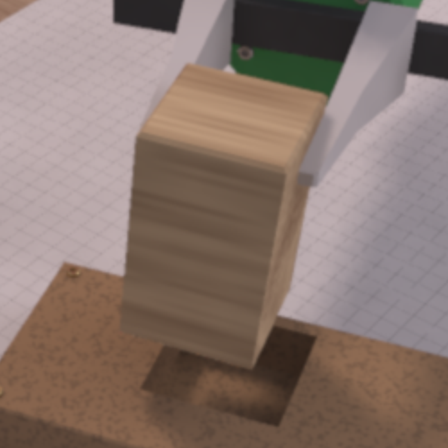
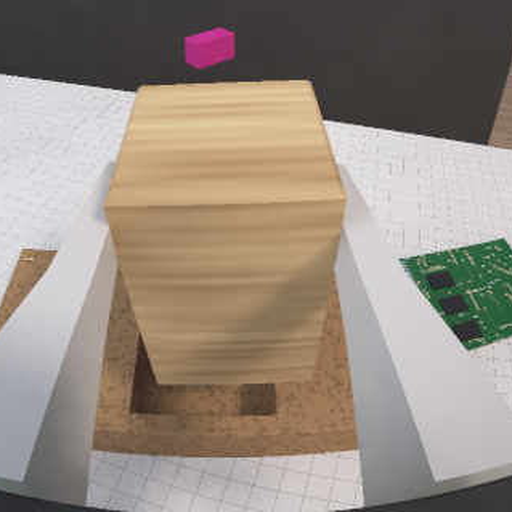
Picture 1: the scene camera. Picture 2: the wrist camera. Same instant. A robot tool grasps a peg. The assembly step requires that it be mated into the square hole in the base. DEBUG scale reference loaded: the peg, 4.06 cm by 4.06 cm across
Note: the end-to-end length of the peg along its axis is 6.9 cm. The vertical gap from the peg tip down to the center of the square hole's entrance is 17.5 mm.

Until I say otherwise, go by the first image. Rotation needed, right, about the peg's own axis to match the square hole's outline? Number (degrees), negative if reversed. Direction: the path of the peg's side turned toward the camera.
0.0
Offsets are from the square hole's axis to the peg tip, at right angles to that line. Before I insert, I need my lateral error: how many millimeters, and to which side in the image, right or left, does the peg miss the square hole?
9 mm, left
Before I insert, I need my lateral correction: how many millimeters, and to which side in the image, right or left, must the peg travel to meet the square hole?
9 mm, right
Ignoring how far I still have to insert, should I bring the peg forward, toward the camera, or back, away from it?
I should bring it forward.
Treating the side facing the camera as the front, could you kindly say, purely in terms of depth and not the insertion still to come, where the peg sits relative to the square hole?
Behind it
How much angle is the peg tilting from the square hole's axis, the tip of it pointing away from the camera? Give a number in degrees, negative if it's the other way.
-0.8
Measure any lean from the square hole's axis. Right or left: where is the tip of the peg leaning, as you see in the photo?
left
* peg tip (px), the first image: [205, 312]
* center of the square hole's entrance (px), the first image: [230, 362]
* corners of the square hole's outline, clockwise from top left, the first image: [186, 303], [317, 336], [278, 427], [139, 389]
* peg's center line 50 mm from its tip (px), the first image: [225, 171]
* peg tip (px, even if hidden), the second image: [233, 324]
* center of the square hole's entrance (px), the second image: [204, 355]
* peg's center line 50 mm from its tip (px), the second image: [227, 199]
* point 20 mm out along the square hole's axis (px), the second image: [202, 320]
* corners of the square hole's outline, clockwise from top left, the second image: [144, 301], [268, 301], [277, 415], [129, 412]
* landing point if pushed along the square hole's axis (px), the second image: [233, 354]
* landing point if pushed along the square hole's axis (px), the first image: [202, 355]
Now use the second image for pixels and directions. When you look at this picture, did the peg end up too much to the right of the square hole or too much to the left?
right
